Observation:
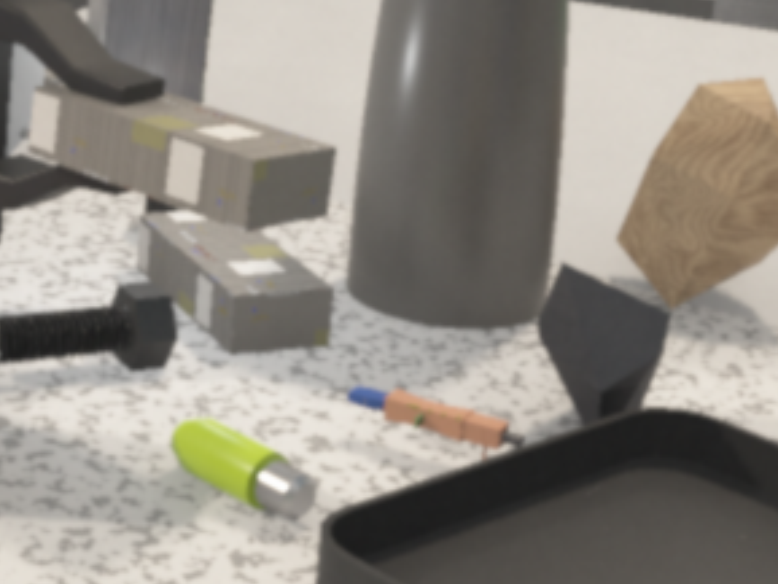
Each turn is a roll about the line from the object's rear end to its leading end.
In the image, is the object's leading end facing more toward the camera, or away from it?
toward
